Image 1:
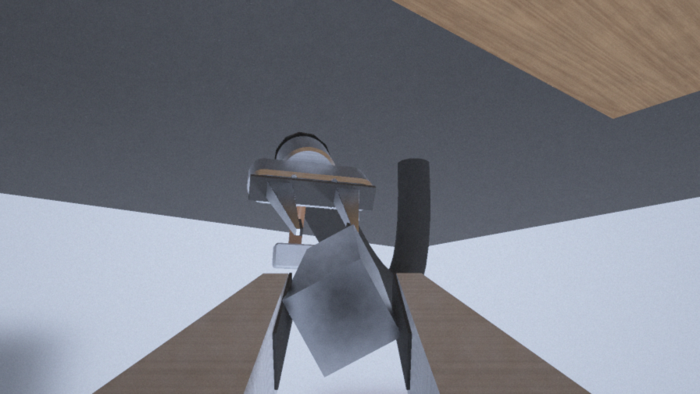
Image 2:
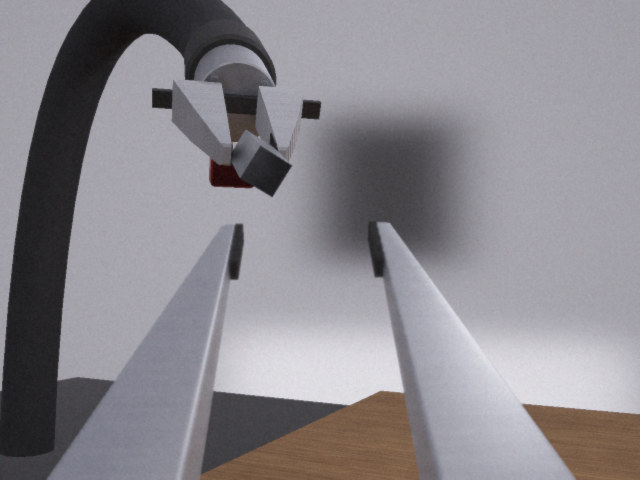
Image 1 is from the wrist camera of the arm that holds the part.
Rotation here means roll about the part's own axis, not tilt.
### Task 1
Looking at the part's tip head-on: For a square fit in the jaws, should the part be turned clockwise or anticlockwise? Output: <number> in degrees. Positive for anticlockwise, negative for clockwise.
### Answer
28

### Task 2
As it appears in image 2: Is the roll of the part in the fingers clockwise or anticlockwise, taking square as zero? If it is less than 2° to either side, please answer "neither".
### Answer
clockwise

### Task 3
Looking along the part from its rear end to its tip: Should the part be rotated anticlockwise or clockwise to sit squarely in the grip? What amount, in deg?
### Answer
28° clockwise

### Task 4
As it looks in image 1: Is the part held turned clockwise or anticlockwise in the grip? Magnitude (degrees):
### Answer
28° anticlockwise
